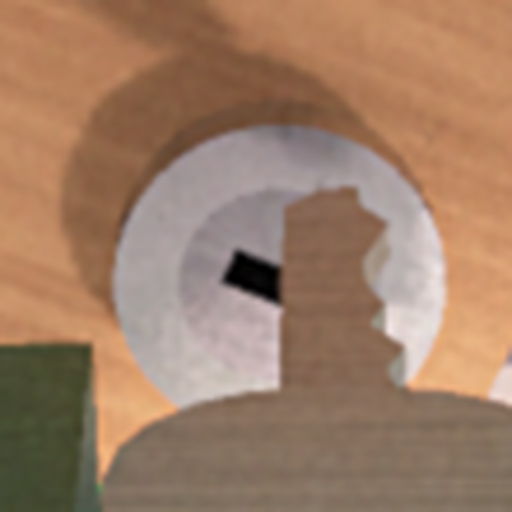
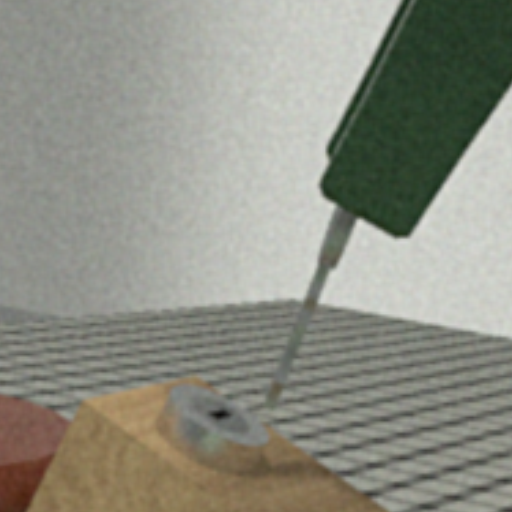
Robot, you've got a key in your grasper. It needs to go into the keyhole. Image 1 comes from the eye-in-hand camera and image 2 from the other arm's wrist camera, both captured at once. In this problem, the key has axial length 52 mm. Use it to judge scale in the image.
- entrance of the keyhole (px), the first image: [278, 285]
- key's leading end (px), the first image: [340, 204]
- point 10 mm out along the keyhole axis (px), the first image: [284, 333]
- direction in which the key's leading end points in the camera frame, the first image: [0.14, -0.35, 0.92]
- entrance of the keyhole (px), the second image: [220, 414]
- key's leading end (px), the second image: [268, 407]
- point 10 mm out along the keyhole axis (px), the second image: [243, 370]
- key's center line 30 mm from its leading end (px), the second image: [326, 260]
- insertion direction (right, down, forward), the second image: [-0.48, 0.81, 0.34]
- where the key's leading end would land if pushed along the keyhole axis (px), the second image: [251, 437]
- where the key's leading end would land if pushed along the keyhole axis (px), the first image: [334, 175]

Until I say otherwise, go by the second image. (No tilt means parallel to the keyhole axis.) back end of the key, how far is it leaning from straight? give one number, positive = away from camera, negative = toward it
+2.1°

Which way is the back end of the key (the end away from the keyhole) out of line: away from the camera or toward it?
Away from the camera

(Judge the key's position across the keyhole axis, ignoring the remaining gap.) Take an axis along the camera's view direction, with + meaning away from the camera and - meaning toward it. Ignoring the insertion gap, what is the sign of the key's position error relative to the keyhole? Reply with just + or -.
-

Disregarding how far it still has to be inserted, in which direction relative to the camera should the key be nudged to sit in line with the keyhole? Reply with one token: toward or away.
away

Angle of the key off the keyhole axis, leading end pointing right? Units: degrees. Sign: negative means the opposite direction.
+6.4

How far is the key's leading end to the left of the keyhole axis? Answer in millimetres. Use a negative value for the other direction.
-7

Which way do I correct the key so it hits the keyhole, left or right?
left

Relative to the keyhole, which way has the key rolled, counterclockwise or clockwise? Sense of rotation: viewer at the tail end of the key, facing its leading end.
counterclockwise

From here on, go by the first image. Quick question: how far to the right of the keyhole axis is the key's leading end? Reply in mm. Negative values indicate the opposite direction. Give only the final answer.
+4

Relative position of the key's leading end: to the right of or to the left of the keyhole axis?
right
